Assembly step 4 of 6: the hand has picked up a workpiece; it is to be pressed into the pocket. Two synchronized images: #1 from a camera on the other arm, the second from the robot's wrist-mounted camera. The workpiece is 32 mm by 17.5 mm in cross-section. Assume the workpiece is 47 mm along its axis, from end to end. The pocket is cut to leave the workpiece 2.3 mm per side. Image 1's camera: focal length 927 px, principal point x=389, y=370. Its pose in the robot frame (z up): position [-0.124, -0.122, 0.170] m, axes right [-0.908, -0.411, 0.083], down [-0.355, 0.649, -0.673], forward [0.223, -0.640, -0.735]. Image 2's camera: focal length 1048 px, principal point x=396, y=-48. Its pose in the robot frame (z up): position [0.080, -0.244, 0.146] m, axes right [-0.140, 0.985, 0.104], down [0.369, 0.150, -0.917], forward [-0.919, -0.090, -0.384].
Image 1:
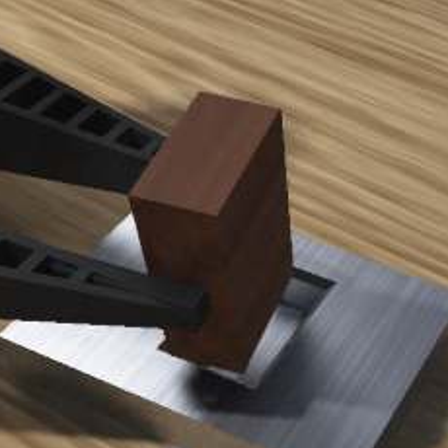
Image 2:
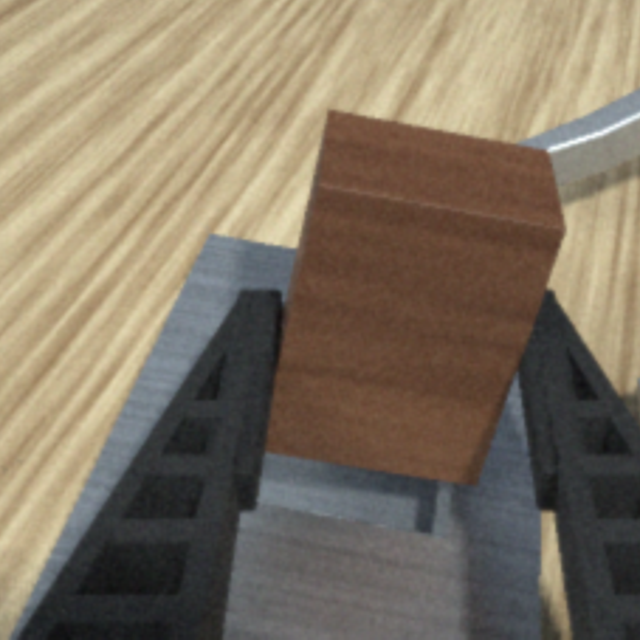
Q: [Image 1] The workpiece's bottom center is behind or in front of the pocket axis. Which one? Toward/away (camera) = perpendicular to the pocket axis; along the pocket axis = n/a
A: In front
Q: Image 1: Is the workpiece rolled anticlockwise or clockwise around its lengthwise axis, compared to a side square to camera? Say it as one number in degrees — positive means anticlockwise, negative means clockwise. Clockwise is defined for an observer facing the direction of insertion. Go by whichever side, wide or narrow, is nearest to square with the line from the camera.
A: -29
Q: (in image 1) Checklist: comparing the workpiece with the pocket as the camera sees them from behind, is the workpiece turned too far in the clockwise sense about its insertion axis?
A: No
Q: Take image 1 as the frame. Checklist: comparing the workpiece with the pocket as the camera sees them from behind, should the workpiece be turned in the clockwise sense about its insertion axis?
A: Yes
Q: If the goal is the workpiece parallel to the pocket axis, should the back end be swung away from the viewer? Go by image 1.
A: Yes
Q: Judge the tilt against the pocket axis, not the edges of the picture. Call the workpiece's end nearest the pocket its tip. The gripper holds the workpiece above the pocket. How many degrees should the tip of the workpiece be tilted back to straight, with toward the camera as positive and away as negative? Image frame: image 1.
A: +5°
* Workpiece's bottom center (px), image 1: x=234, y=312
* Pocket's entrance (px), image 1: x=250, y=314
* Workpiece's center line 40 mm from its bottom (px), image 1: x=212, y=179
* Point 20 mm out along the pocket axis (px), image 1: x=248, y=249
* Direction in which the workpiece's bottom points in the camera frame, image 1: [-0.03, 0.60, 0.80]
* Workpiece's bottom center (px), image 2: x=370, y=420
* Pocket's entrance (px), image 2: x=325, y=439
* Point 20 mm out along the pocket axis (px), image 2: x=335, y=339
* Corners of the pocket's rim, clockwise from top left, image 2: x=230, y=365, x=448, y=407, x=434, y=524, x=187, y=475
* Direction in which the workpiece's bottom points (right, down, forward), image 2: [-0.21, 0.89, 0.40]
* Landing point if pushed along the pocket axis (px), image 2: x=366, y=449
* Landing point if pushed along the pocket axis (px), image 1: x=235, y=330
